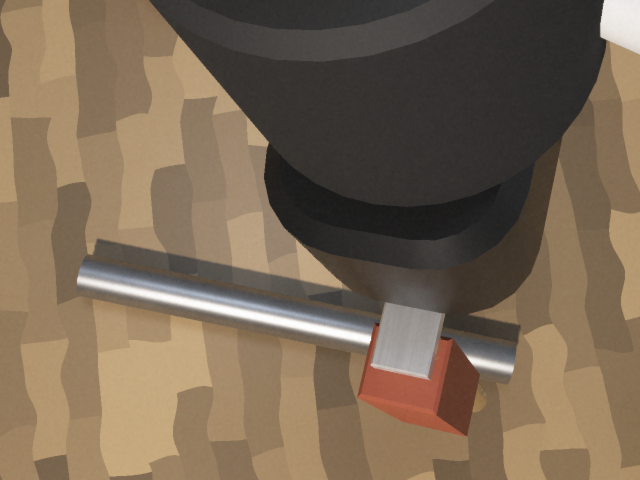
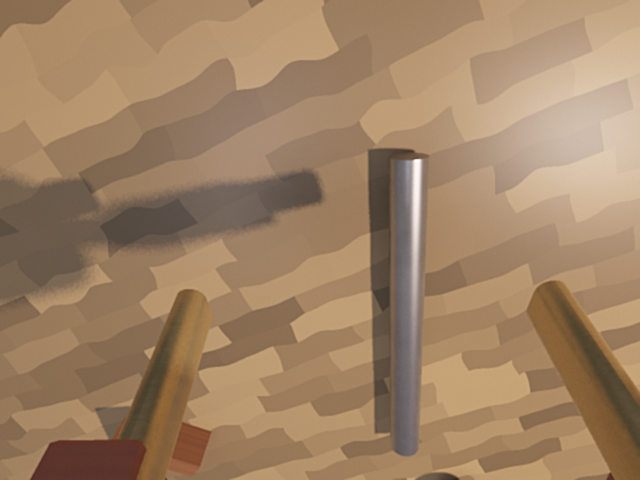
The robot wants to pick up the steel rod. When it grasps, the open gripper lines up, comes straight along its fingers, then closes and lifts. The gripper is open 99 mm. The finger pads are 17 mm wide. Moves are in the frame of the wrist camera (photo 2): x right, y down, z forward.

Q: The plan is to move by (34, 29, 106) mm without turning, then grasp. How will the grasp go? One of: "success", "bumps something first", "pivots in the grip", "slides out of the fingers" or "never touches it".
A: success

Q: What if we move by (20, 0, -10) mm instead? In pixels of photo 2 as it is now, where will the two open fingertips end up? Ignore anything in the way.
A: (270, 312) and (620, 305)

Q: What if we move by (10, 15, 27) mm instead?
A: (255, 332) and (517, 327)

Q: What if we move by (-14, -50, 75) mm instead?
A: (223, 183) and (419, 177)

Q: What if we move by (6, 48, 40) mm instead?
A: (250, 405) and (491, 402)

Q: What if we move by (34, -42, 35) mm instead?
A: (318, 189) and (567, 181)

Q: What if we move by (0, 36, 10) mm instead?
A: (217, 406) and (514, 403)

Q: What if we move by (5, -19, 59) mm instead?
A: (255, 243) and (470, 237)

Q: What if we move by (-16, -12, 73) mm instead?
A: (219, 258) and (418, 253)
